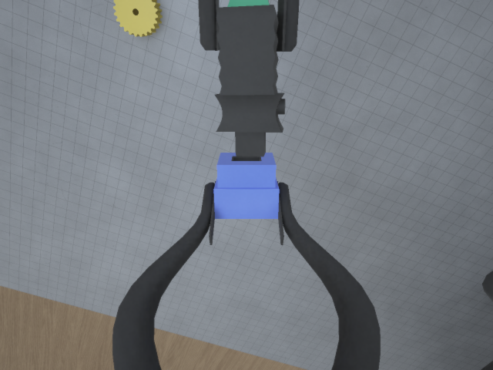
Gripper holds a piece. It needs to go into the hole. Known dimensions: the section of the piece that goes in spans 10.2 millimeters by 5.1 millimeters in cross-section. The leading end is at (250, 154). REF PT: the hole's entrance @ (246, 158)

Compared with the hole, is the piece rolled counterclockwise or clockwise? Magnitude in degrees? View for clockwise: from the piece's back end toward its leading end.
9° clockwise
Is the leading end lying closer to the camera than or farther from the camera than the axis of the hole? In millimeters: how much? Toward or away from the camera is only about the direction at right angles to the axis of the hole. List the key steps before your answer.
Leading end at (250, 154), hole at (246, 158)
Gap along the axis ≈ 7.9 mm
Pushed straight in, it lands at (250, 175)
Its miss has a component of 17.0 px closer to the camera
Scale that way ≈ 0.75 px/mm
Offset = 17.0 / 0.75 = 22.7 mm
Final answer: 22.7 mm closer
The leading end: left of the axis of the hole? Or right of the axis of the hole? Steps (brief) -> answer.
Leading end at (250, 154), hole at (246, 158)
Gap along the axis ≈ 7.9 mm
Pushed straight in, it lands at (250, 175)
Its miss has a component of 4.3 px right
Scale that way ≈ 2.48 px/mm
Offset = 4.3 / 2.48 = 1.7 mm
Final answer: right
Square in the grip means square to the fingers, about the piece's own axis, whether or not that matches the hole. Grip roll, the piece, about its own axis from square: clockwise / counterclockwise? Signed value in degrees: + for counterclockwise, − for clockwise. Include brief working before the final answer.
Across its leading end, its midline runs from (237, 154) to (264, 155)
Square in the fingers, that would run from (237, 155) to (263, 153)
So it's rolled about 23° clockwise
Final answer: -23
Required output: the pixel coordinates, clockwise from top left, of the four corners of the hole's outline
(233, 156), (259, 156), (260, 160), (232, 160)
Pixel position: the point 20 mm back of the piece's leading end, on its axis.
(250, 97)
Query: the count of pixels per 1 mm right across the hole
2.3
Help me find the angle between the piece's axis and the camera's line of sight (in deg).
77
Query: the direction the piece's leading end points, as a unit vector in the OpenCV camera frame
[0.01, 0.95, 0.33]
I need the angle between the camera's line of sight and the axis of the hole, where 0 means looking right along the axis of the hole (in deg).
74
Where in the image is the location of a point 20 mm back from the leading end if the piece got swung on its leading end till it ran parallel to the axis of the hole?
(251, 97)
